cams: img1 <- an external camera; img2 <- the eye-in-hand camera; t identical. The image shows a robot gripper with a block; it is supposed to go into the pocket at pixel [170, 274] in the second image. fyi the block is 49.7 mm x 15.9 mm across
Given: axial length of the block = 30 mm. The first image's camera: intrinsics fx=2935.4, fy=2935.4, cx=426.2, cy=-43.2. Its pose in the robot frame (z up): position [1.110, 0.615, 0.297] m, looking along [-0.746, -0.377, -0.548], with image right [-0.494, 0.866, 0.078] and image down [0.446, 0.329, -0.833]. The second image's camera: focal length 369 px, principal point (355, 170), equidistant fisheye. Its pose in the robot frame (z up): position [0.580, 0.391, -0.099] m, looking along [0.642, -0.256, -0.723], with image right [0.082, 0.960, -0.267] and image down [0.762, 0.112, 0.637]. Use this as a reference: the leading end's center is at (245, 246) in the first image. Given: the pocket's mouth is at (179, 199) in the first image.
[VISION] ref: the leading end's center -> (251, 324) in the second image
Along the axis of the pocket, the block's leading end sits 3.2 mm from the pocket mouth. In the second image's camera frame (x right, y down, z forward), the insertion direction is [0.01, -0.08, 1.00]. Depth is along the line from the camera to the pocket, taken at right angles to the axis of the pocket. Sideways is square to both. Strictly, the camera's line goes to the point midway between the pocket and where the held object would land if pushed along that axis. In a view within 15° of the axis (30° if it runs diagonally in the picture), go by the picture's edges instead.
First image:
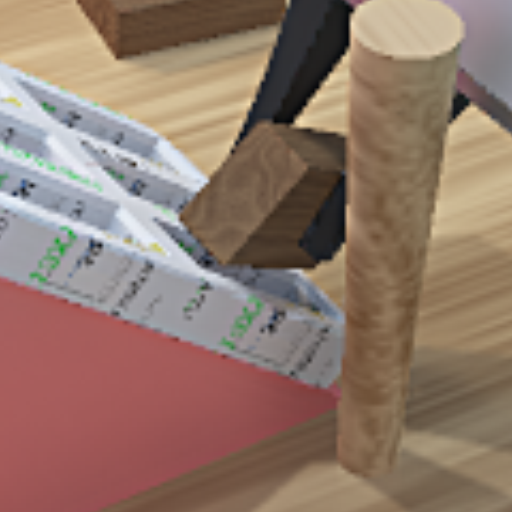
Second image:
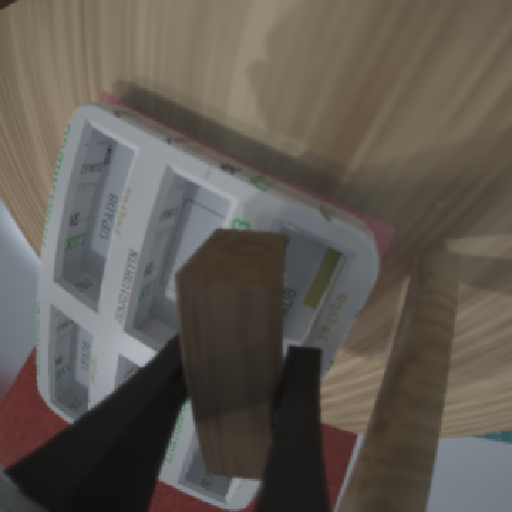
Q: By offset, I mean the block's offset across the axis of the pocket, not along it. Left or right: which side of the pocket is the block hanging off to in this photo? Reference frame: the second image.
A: right
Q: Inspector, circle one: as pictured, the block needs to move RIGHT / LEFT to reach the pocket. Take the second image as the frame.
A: Left
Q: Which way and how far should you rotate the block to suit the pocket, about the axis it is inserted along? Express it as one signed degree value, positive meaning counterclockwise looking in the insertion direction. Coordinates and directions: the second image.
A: -19°
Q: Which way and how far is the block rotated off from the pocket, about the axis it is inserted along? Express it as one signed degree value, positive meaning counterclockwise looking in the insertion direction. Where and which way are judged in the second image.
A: +19°
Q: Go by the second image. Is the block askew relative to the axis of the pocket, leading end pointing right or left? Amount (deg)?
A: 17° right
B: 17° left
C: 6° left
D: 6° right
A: C
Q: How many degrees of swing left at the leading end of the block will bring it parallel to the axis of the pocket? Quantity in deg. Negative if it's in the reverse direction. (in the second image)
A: -6
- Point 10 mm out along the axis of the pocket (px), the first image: (203, 164)
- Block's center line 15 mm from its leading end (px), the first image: (287, 198)
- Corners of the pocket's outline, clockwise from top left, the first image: (88, 150), (226, 207), (266, 245), (127, 190)
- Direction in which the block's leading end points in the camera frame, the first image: [-0.65, 0.75, 0.16]
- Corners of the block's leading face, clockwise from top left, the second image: (221, 230), (283, 235), (280, 397), (229, 392)
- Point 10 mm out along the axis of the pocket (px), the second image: (152, 288)
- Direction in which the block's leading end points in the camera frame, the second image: [-0.11, -0.12, 0.99]
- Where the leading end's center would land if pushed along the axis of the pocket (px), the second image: (254, 318)
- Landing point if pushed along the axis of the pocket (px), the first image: (237, 257)
